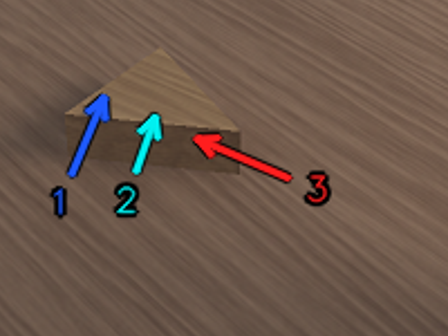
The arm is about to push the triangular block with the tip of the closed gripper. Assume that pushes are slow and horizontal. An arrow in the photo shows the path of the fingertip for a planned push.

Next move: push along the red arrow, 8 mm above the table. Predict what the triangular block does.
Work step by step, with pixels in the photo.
The push goes from (288, 177) to (198, 139).
In the photo, it goes mostly left.
The center of mass is at (155, 117). Projected to the push's height, it's at (155, 122).
The push's line passes through the center of mass.
Pushing left, through the center of mass, slides it with almost no turn.
Answer: It slides along with almost no turn.
